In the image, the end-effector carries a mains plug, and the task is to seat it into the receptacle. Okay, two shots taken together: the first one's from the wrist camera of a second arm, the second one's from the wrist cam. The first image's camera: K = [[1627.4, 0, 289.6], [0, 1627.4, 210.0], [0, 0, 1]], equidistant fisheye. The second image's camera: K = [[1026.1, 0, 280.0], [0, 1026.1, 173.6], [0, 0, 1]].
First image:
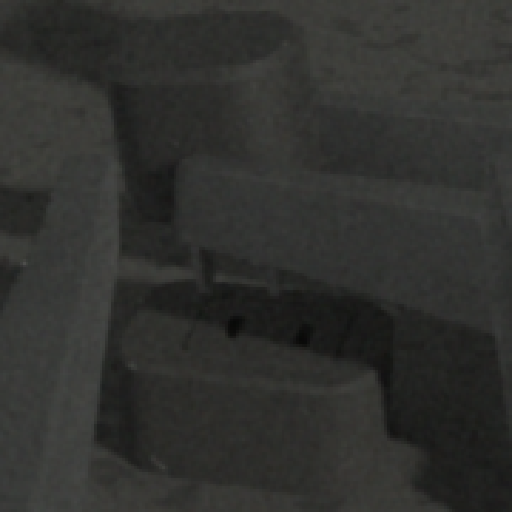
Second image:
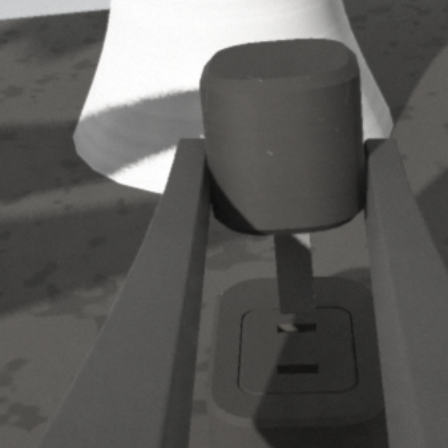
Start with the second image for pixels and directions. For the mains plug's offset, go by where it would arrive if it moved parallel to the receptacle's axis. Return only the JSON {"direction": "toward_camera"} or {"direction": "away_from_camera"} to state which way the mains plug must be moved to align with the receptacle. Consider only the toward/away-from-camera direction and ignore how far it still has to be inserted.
{"direction": "toward_camera"}
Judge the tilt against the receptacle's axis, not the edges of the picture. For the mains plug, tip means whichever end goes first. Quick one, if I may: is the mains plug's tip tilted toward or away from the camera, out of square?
Toward
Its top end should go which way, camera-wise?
Toward the camera.
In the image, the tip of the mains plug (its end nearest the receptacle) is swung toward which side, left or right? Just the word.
right
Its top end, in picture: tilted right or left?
left
